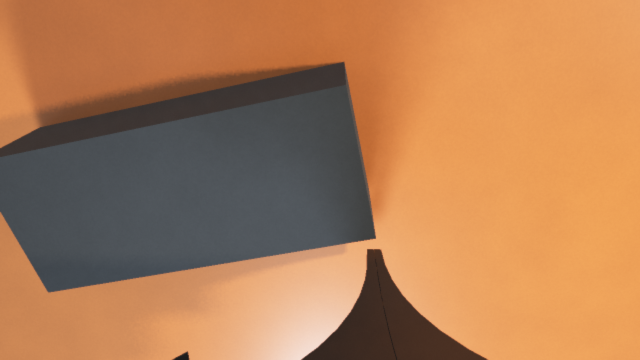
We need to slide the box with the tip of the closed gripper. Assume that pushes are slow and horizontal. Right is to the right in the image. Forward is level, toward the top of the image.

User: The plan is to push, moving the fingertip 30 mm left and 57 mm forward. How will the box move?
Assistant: It slides, and turns counterclockwise by about 40° (seen from above).

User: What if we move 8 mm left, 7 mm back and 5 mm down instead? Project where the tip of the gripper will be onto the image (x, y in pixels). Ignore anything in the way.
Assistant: (348, 262)
